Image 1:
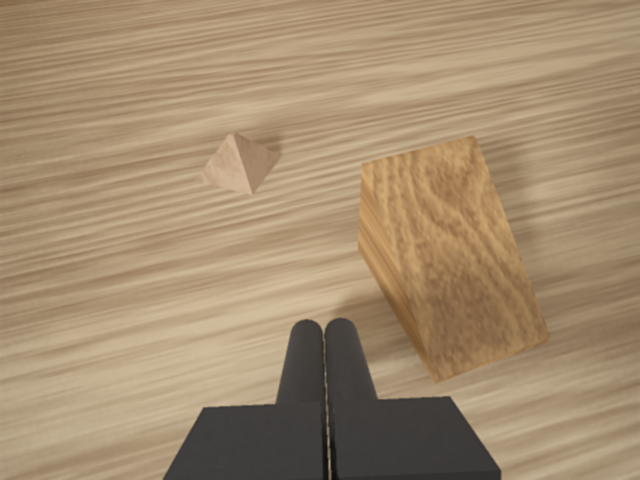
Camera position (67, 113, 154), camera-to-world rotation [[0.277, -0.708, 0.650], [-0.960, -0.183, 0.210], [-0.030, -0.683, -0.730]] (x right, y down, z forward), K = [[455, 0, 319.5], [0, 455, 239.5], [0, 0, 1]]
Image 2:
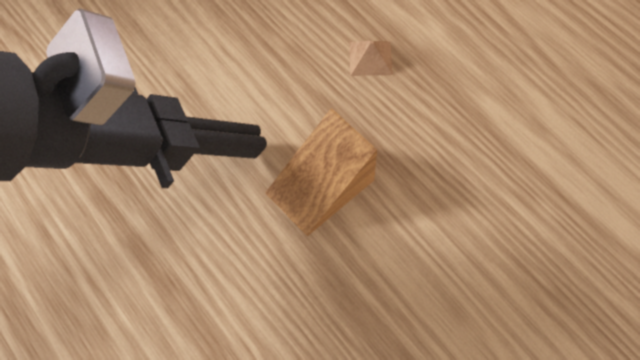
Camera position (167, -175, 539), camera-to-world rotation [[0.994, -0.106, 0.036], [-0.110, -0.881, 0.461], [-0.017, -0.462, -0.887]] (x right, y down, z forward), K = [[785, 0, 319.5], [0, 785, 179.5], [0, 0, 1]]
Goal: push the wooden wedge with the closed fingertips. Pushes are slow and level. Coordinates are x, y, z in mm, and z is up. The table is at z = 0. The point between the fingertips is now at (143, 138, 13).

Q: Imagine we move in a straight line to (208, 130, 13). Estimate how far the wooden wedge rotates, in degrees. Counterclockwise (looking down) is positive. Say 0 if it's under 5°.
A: -19

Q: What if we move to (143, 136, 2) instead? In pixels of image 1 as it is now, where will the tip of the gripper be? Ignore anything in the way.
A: (329, 363)

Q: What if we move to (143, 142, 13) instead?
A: (311, 344)

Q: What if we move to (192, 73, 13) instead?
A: (519, 277)
